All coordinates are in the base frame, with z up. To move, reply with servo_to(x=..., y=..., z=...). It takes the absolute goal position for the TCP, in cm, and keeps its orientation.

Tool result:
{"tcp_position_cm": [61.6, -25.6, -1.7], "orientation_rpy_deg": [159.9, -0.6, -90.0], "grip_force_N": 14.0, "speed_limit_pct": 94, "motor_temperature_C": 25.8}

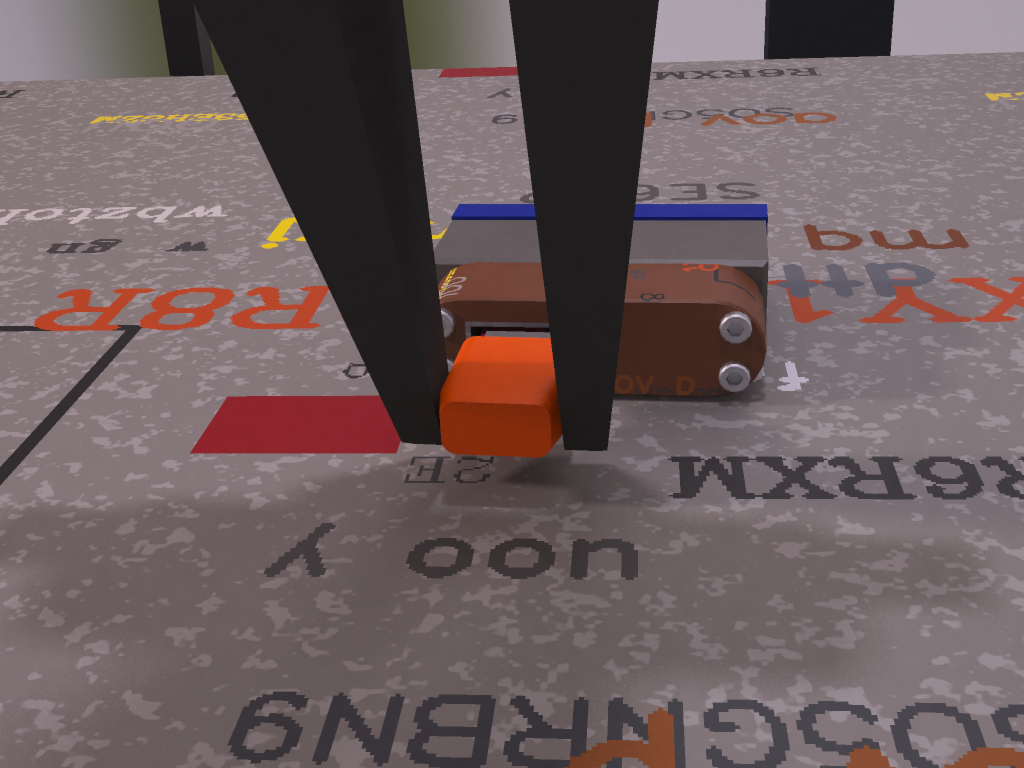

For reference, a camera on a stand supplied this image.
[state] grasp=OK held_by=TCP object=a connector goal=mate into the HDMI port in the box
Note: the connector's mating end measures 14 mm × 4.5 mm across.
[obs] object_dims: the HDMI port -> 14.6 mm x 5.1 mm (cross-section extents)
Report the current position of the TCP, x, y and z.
[61.6, -25.6, -1.7]
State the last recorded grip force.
14.0 N
